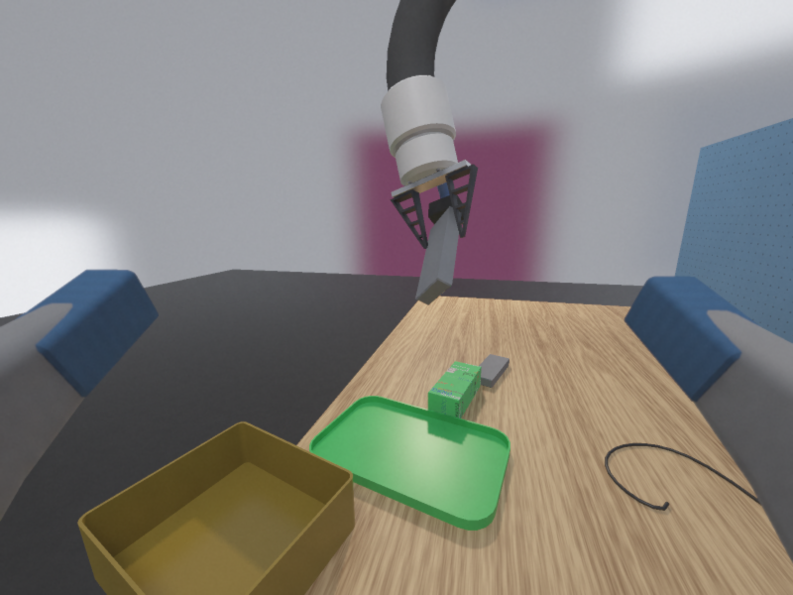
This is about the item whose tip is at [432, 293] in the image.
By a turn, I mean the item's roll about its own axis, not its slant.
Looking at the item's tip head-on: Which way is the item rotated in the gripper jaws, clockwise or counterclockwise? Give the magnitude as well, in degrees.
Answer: counterclockwise, 31 deg
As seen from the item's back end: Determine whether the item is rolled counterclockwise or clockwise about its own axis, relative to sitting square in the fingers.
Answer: clockwise
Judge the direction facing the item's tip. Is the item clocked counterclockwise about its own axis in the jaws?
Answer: yes
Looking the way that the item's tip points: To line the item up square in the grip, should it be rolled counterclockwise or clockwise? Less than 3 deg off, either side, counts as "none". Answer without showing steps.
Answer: counterclockwise
